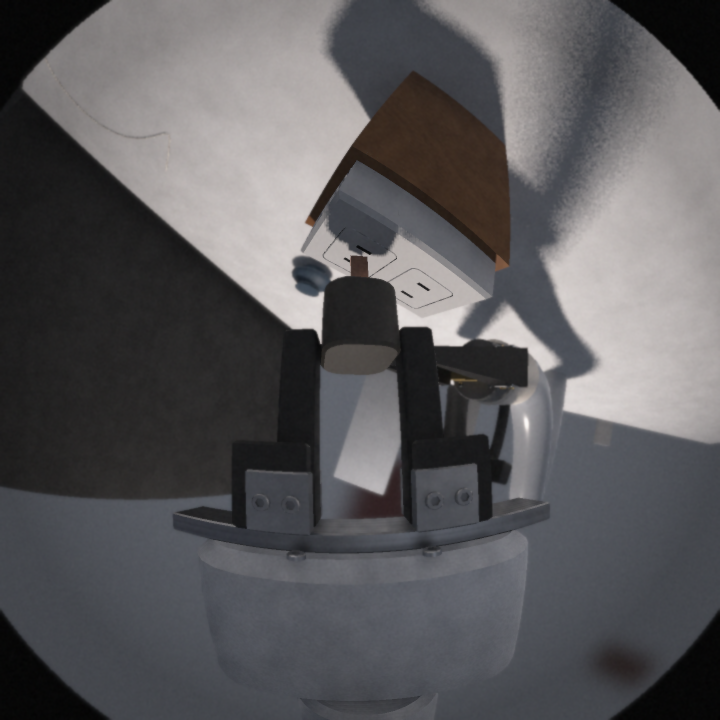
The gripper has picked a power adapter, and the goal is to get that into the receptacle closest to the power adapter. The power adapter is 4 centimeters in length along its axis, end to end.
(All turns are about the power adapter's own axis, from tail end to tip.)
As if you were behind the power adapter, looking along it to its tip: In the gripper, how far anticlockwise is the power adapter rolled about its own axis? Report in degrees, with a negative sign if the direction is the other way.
-8.9
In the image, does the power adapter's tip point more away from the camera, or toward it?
away
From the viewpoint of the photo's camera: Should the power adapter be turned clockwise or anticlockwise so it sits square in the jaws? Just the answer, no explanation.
anticlockwise
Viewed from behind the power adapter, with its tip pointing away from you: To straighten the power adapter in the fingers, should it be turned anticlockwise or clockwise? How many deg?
anticlockwise, 8.9 degrees
